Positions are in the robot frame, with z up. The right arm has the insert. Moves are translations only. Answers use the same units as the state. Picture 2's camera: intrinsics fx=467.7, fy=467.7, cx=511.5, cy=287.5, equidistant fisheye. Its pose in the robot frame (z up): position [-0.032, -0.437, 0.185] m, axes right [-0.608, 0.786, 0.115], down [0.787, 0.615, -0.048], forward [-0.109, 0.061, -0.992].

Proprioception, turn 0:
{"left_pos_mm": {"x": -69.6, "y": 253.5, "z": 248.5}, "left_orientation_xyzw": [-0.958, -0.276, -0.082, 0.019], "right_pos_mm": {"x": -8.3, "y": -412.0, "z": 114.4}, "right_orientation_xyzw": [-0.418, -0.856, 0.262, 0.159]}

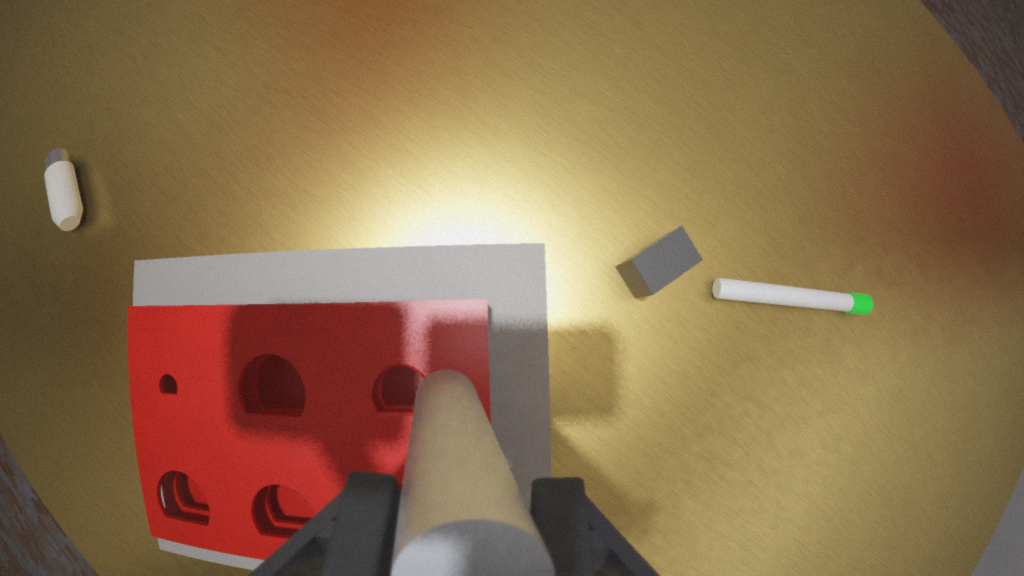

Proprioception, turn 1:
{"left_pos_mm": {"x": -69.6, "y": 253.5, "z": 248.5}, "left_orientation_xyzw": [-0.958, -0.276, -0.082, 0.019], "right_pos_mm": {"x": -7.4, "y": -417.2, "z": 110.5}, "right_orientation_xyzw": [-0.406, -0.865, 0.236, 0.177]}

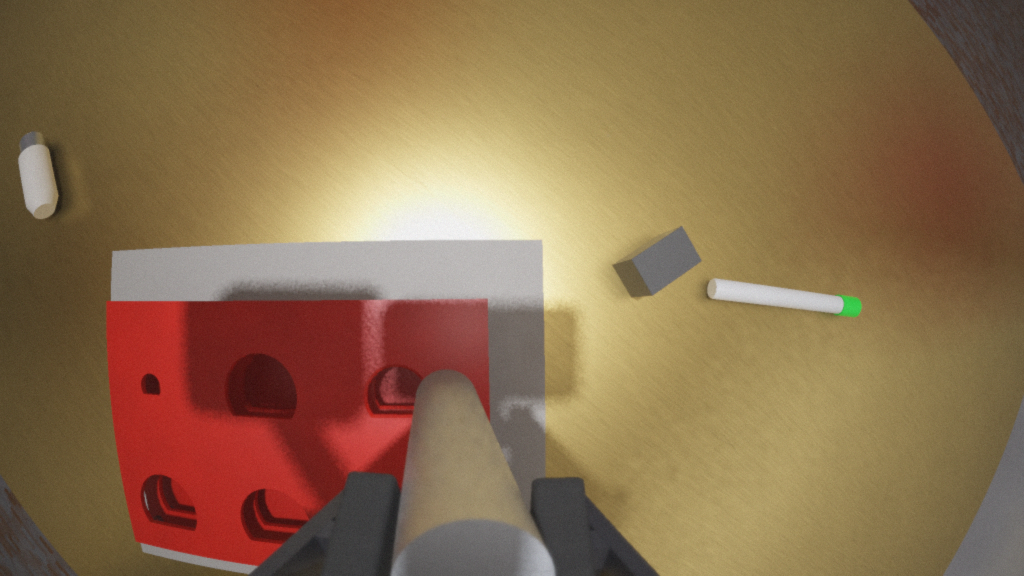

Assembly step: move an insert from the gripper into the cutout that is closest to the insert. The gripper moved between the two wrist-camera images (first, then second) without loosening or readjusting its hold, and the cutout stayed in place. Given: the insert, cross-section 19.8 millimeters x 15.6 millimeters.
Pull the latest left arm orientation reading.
[-0.958, -0.276, -0.082, 0.019]
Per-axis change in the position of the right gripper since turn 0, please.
{"x": 0.9, "y": -5.2, "z": -3.9}
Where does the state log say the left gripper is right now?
{"x": -69.6, "y": 253.5, "z": 248.5}
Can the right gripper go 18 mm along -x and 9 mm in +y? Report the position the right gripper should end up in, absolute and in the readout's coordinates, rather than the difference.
{"x": -25.4, "y": -408.2, "z": 110.5}
